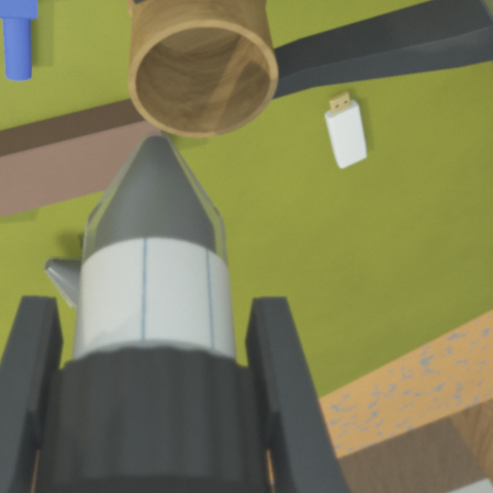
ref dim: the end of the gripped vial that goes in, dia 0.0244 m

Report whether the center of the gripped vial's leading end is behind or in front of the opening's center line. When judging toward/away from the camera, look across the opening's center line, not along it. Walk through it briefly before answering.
Tip at (156, 141), opening at (202, 84)
Gap along the axis ≈ 10.2 mm
Pushed straight in, it lands at (156, 107)
Its miss has a component of 20.7 px away from the viewer
Scale that way ≈ 3.7 px/mm
Offset = 20.7 / 3.7 = 5.6 mm
Answer: behind
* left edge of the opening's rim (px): (135, 87)
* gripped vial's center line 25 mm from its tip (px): (155, 246)
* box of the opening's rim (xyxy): [135, 26, 270, 132]
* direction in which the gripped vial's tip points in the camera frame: [-0.01, -0.79, 0.62]
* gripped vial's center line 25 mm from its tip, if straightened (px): (155, 246)
